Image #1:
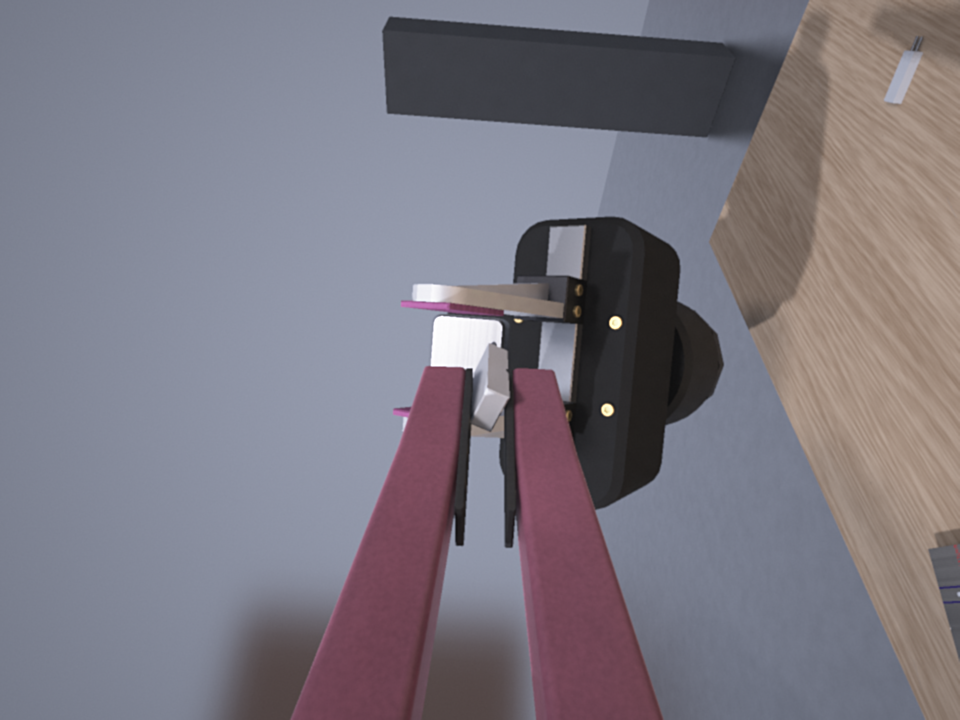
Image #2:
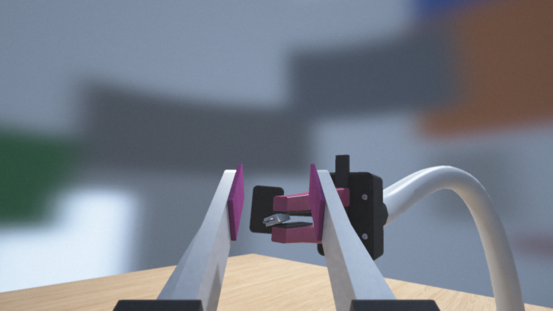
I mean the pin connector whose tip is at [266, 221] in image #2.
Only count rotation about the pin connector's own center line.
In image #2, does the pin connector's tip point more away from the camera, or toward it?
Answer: toward
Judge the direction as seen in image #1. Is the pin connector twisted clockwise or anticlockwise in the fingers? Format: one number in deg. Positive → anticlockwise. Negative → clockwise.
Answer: -23
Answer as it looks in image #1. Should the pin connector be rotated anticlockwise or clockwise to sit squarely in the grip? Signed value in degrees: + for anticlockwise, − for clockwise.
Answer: 23
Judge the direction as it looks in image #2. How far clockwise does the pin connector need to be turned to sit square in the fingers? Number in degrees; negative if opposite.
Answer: 23
